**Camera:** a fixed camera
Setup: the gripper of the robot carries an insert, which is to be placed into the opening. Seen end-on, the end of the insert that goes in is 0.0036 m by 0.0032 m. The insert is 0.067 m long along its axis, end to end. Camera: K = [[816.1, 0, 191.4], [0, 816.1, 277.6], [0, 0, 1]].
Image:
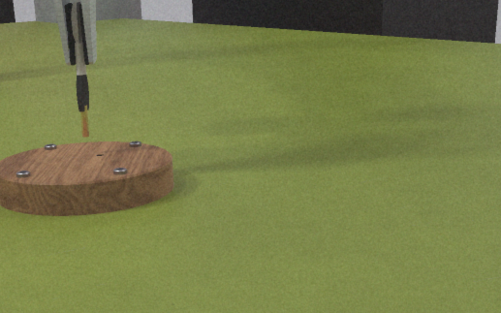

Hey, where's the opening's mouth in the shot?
(99, 155)
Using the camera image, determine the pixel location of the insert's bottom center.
(85, 136)
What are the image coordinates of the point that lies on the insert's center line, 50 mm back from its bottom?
(79, 38)
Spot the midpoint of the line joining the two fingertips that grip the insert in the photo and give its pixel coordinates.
(81, 63)
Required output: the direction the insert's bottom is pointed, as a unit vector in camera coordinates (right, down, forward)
[0.02, 0.94, 0.35]
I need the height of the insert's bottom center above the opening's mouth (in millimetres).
9.5 mm
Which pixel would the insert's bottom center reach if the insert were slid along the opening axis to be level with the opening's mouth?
(87, 154)
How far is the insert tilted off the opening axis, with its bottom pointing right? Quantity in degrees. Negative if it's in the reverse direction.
-1
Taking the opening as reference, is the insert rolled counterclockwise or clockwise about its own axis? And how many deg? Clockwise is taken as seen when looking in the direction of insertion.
Hard to tell from this view: somewhere between 29° clockwise and 38° counterclockwise. A closer look or another angle would help.
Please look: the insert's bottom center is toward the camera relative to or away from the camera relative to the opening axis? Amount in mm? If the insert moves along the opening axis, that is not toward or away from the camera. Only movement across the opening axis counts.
Hard to tell from this view: probably between 3.0 mm toward and 8.0 mm away. I'd look again from closer, or from another side.
